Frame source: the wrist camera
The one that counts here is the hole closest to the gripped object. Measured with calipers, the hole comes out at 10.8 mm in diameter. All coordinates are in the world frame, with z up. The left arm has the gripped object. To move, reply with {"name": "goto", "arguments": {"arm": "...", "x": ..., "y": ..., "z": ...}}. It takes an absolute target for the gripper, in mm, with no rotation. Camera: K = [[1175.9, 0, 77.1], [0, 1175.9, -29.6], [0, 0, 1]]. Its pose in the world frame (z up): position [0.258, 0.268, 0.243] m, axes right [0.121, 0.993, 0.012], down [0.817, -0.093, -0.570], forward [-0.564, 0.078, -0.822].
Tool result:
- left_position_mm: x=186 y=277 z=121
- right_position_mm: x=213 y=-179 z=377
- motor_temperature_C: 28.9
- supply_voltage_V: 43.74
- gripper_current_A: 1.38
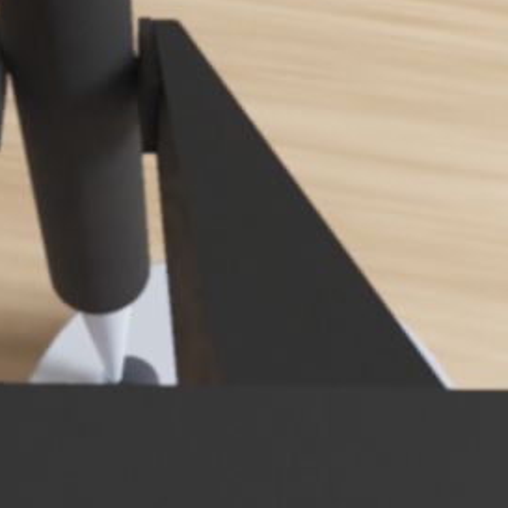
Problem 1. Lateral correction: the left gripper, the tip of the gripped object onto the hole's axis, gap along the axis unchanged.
{"name": "goto", "arguments": {"arm": "left", "x": 187, "y": 279, "z": 121}}
